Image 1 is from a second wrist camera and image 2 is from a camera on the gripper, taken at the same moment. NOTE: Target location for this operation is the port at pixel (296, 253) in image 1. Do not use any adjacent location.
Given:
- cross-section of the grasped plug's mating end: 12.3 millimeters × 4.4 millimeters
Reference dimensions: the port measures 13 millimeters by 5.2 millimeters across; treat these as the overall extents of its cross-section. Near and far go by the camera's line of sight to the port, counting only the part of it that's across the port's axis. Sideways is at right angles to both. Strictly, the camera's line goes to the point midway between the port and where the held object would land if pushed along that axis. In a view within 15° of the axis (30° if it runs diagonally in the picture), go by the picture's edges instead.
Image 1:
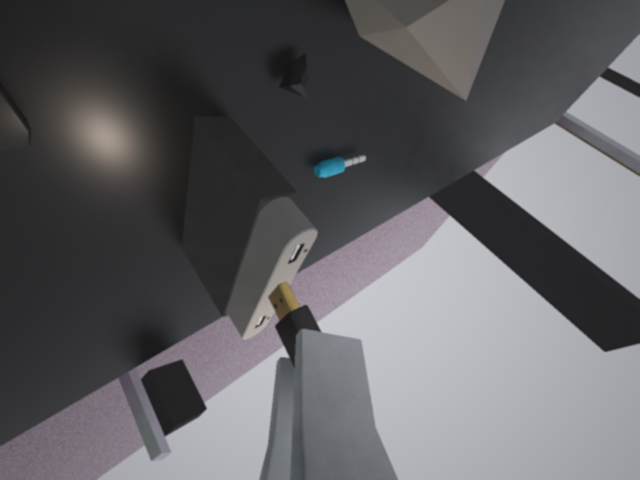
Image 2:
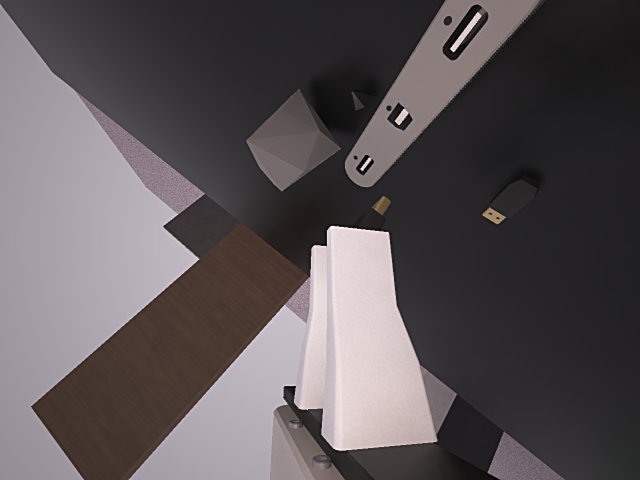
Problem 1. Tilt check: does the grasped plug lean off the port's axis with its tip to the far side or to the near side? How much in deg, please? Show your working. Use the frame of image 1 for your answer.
Tip at x=277, y=289
10 mm back along its center line: x=289, y=313
If it were straight, that would be at x=292, y=310
The difference has a component of 0.5 px to the far side
At about 0.68 px/mm, that's 0.5 / 0.68 = 0.7 mm
Its tail end leans asin(0.7 / 10) = 4° that way, so its tip points to the near side
=> 4 degrees to the near side

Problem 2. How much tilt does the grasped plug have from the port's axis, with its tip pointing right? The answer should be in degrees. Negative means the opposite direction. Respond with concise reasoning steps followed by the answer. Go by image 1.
Tip at x=277, y=289
10 mm back along its center line: x=289, y=313
If it were straight, that would be at x=292, y=310
The difference has a component of 4.4 px left
At about 2.81 px/mm, that's 4.4 / 2.81 = 1.6 mm
Its tail end leans asin(1.6 / 10) = 9° that way, so its tip points right
=> +9

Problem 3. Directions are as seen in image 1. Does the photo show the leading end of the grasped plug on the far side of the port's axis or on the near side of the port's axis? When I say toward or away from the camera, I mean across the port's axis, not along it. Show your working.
Image 1: tip at x=277, y=289, port at x=296, y=253
Image 2: tip at x=380, y=205, port at x=364, y=165
Let g be the gap along the axis, d the offset away from image 1's camera, and s the offset to the right in image 1
s ≈ -14.4 mm
In image 1 it looks 6.1 mm out along the axis: 0.93 g + 0.38 d + 0.02 s = 6.1
In image 2 it looks 6.9 mm out along the axis: 0.77 g - 0.48 d + 0.43 s = 6.9
Solving: g = 10.9 mm, d = -9.8 mm
=> Near side
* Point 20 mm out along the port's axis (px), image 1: x=324, y=289
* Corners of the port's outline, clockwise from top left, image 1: x=296, y=245, x=305, y=242, x=295, y=261, x=286, y=264
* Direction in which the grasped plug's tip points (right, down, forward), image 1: [-0.48, -0.82, 0.31]
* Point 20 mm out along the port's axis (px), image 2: x=338, y=191
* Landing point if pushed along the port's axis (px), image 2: x=393, y=190
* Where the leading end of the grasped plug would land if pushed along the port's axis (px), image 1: x=262, y=267
